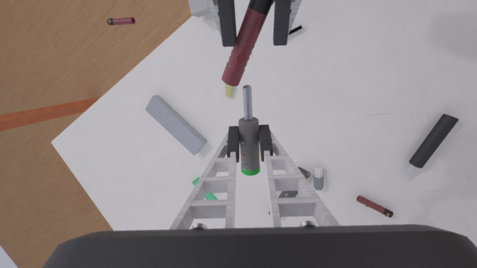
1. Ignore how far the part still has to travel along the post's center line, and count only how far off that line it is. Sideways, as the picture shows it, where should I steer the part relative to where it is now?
Further right
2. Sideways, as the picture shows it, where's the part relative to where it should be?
Too far left
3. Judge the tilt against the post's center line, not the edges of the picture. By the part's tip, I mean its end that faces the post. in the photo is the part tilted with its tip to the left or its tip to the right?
left
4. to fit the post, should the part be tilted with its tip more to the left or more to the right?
right
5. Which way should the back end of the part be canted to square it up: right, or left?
It should be canted left.
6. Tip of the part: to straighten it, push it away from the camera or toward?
Toward
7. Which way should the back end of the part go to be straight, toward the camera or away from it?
Away from the camera, by 15°.
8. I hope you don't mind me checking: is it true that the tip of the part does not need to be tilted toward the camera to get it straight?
No
